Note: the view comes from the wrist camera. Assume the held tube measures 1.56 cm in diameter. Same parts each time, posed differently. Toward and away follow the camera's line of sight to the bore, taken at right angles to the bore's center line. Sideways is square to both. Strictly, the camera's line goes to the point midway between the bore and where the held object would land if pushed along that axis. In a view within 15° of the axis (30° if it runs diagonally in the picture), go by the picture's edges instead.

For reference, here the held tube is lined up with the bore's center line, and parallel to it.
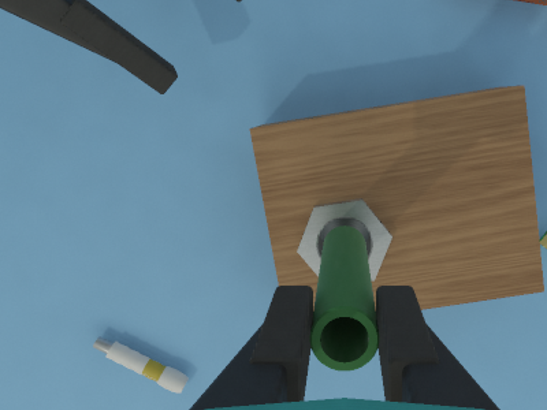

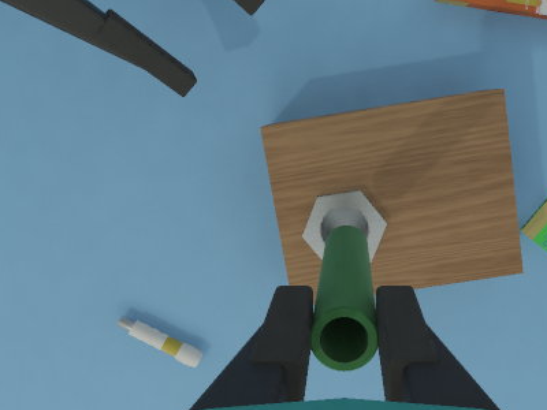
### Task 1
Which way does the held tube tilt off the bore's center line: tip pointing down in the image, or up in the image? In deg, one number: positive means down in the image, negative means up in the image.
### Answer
-0.1
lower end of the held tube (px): [346, 246]
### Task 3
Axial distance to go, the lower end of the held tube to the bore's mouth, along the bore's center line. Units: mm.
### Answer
Hard to tell when looking along the axis: probably 12 to 35 mm. A look from the side would help.

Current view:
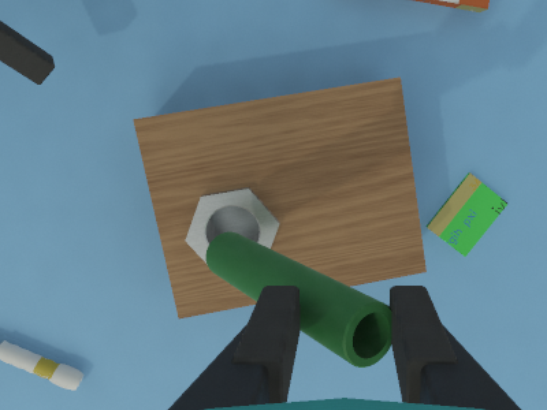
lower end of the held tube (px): [227, 254]
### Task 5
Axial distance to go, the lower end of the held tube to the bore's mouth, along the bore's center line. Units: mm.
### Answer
Hard to tell when looking along the axis: probably 5 to 27 mm. A look from the side would help.

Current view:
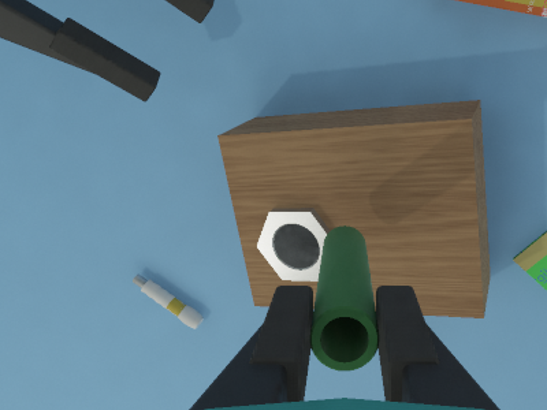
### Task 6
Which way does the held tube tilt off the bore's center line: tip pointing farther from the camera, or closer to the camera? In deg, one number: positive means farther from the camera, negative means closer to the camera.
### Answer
20.0
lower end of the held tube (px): [344, 246]
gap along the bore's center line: 13.5 mm

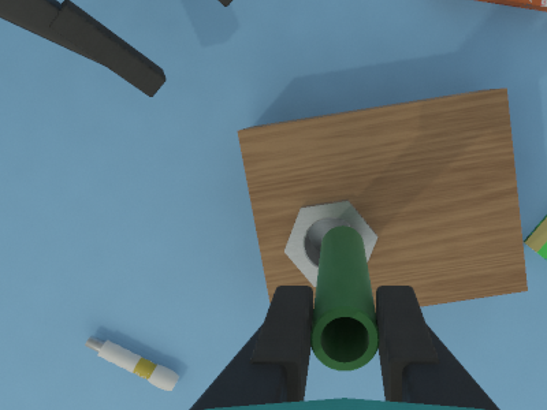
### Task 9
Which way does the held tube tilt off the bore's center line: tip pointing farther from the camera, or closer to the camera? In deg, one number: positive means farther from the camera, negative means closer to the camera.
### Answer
0.0
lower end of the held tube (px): [342, 246]
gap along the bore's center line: 6.5 mm

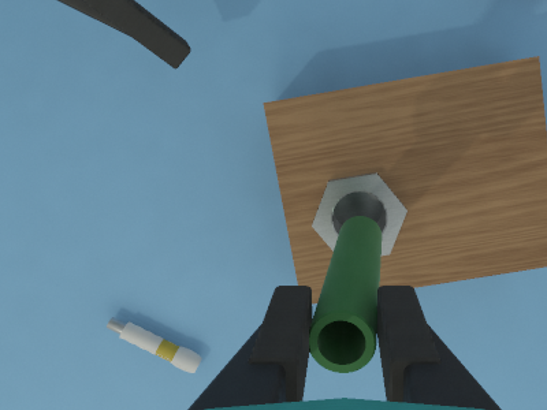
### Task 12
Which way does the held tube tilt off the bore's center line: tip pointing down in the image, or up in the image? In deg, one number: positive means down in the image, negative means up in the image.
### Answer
-3.1
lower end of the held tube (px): [360, 236]
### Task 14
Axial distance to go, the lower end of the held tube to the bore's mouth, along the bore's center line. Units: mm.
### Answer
Hard to tell when looking along the axis: probably 0 to 11 mm. A look from the side would help.

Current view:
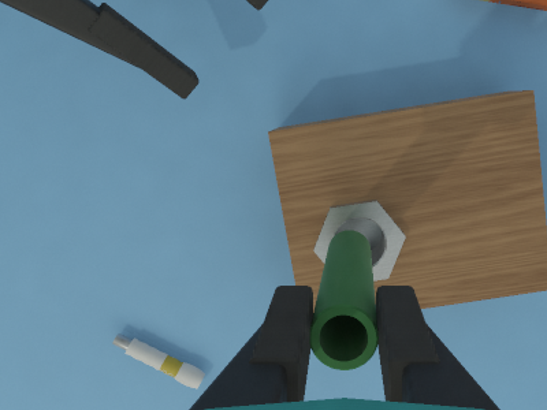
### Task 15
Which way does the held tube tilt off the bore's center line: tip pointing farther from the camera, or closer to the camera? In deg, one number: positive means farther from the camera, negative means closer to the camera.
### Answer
1.6
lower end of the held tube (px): [349, 251]
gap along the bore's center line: 9.9 mm

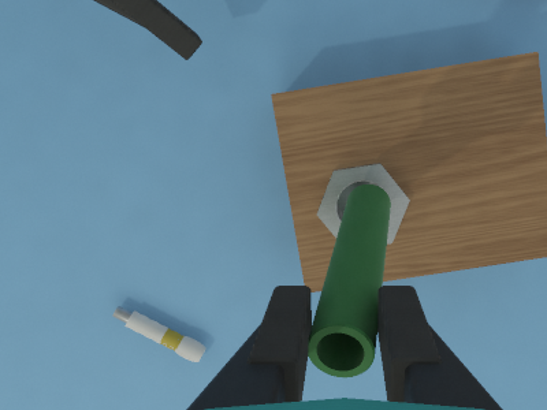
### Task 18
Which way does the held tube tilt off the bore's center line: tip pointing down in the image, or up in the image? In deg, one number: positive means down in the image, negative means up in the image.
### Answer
-15.5
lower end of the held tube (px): [368, 204]
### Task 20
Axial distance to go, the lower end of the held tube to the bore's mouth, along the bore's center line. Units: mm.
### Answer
Hard to tell when looking along the axis: probably 0 to 19 mm. A look from the side would help.
